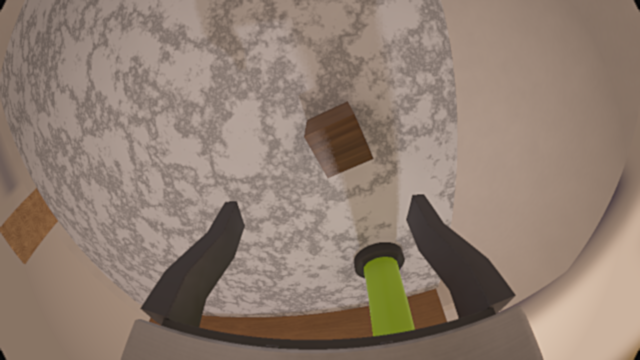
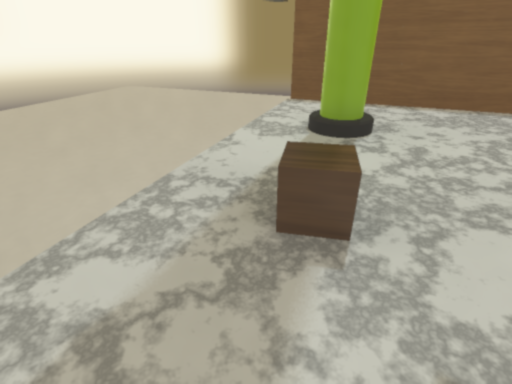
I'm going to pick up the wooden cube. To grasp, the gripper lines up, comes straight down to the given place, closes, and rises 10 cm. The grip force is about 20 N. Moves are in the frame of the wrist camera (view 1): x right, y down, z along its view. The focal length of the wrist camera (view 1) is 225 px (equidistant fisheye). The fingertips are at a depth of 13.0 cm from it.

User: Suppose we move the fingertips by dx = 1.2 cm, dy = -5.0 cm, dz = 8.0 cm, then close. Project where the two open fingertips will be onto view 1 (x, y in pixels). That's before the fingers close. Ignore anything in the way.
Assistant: (282, 149) and (388, 145)

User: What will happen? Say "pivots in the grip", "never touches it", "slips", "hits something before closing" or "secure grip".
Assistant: secure grip

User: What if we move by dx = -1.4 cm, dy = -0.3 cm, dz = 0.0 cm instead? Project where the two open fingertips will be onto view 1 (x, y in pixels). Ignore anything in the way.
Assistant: (220, 208) and (387, 203)

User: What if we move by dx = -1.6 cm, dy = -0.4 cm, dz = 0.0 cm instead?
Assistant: (218, 207) and (384, 202)

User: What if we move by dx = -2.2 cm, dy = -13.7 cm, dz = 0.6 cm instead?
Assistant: (229, 29) and (363, 18)

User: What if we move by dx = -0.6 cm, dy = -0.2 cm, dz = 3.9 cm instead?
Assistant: (250, 204) and (382, 200)
